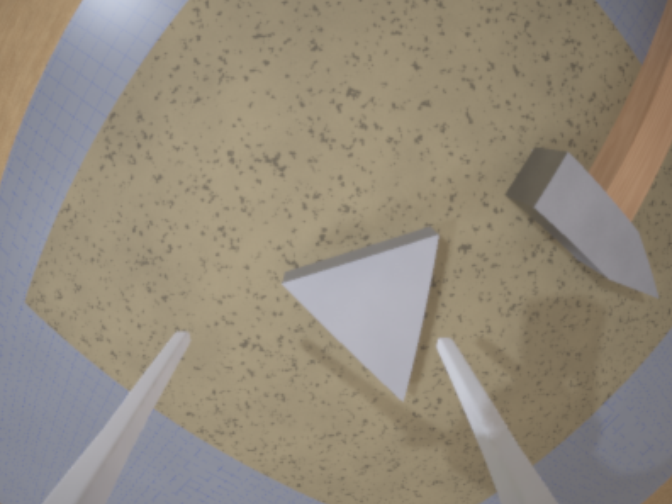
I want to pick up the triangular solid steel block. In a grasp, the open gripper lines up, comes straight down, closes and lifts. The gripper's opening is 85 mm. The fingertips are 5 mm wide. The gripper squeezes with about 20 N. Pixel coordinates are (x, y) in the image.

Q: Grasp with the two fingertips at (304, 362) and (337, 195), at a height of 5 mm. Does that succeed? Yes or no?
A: No
